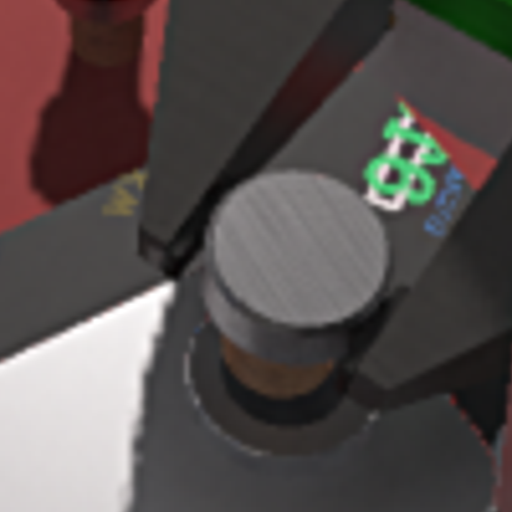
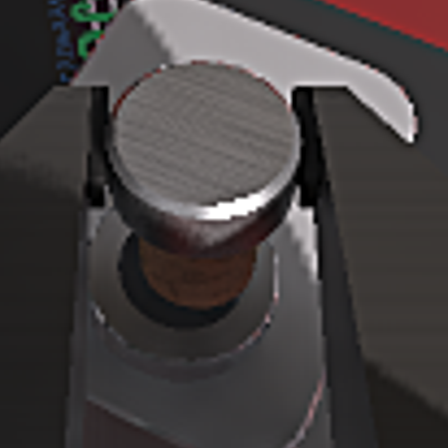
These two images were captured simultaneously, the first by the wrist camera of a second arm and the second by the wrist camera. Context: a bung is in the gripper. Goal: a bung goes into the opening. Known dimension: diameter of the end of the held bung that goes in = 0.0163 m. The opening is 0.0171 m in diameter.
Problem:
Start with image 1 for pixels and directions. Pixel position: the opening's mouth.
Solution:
(285, 370)

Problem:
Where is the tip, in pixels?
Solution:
(278, 343)

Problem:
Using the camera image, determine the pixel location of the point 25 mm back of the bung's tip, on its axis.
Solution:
(298, 254)

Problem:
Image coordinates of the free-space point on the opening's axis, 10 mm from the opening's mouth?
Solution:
(289, 330)

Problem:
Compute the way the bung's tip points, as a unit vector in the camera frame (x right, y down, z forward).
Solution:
[0.03, 0.58, 0.81]

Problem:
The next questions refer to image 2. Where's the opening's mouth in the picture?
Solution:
(182, 268)

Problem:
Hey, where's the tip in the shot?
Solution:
(198, 255)

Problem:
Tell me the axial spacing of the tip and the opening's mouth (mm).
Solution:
5 mm

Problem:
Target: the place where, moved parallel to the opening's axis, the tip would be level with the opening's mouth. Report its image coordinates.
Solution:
(194, 272)

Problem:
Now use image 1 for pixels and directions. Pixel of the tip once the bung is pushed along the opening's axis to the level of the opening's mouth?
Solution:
(276, 361)

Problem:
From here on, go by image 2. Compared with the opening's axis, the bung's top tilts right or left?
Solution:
Left

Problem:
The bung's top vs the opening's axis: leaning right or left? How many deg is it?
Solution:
Left, 6°

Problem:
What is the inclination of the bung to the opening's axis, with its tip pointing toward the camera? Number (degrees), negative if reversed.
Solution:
2
